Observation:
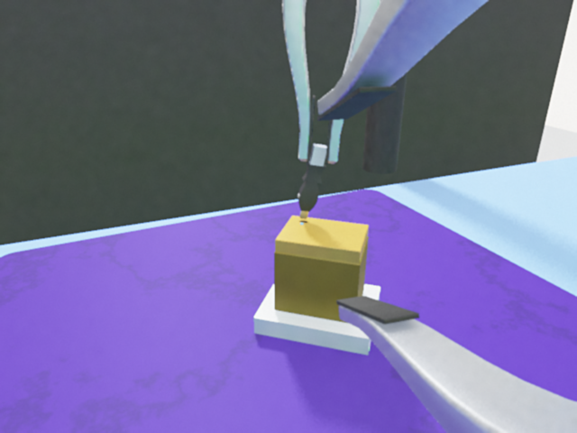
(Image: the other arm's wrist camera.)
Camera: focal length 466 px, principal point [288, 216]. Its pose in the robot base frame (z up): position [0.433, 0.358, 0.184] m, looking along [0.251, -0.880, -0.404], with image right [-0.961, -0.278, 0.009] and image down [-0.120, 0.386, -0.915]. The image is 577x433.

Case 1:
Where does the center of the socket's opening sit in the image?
[303, 221]
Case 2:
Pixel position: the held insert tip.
[302, 218]
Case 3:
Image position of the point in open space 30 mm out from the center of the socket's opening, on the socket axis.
[304, 176]
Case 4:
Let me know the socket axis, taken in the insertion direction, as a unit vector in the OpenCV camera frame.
[-0.01, 0.91, 0.40]
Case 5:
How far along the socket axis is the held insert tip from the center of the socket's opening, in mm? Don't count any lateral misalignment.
1.0 mm
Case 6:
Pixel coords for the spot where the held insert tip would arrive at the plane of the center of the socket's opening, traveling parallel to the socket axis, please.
[302, 219]
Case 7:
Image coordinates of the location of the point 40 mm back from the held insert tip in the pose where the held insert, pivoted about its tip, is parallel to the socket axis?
[304, 157]
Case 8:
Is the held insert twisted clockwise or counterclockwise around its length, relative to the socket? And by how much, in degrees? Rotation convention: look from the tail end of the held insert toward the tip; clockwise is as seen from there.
Hard to tell from this view: probably between 9° clockwise and 48° counterclockwise. A closer look or another angle would help.
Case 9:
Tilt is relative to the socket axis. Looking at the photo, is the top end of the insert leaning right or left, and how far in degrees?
Right, 11°
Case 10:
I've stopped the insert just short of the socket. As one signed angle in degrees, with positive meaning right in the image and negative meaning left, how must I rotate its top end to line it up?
-11°
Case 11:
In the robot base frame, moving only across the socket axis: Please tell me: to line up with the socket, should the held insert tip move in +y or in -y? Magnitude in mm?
+y, 2.8 mm
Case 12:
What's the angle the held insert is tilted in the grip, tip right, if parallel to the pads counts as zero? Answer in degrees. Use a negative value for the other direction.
-8
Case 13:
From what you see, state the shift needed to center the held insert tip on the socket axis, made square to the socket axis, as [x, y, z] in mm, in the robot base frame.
[-1.2, 2.8, 0.0]
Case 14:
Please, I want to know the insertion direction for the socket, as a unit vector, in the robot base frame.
[0.00, 0.00, -1.00]
